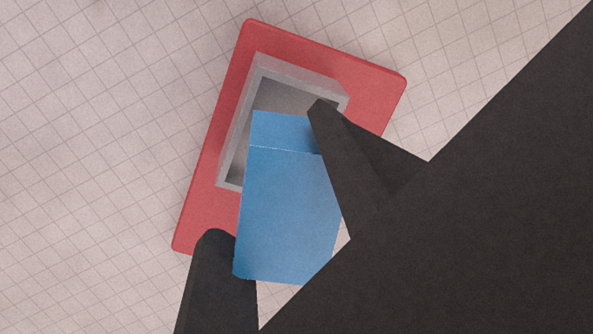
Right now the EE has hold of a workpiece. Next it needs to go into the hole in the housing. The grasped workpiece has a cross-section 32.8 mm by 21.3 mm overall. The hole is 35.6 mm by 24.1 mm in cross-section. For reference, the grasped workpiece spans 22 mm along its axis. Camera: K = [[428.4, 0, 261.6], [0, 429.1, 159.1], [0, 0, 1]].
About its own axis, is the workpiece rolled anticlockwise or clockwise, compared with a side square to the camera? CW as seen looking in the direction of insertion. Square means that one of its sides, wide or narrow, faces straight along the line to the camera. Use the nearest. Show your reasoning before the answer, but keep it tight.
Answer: Across its leading end, its midline runs from (244, 170) to (326, 180)
Square to the camera, that would run from (244, 178) to (326, 171)
So it's rolled about 14° clockwise
Answer: clockwise
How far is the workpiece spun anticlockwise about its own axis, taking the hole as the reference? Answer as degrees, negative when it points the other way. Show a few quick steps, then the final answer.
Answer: Across its leading end, its midline runs from (244, 170) to (326, 180)
Matched to the hole, that would run from (246, 162) to (323, 187)
So it's rolled about 12° anticlockwise
Answer: 12
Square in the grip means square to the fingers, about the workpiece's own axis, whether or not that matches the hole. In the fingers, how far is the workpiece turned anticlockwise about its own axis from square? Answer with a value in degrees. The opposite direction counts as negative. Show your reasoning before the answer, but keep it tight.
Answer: Across its leading end, its midline runs from (244, 170) to (326, 180)
Square in the fingers, that would run from (252, 152) to (316, 197)
So it's rolled about 30° anticlockwise
Answer: 30
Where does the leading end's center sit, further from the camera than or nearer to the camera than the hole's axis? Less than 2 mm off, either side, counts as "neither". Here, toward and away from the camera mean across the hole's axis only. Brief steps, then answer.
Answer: Leading end at (285, 175), hole at (279, 143)
Gap along the axis ≈ 21.6 mm
Pushed straight in, it lands at (279, 144)
Its miss has a component of 0.3 px further from the camera
Scale that way ≈ 3.04 px/mm
Offset = 0.3 / 3.04 = 0.1 mm
Answer: neither
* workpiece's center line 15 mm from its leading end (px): (288, 205)
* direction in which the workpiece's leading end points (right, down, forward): [0.01, -0.42, 0.91]
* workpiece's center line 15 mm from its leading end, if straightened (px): (290, 204)
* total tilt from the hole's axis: 2°
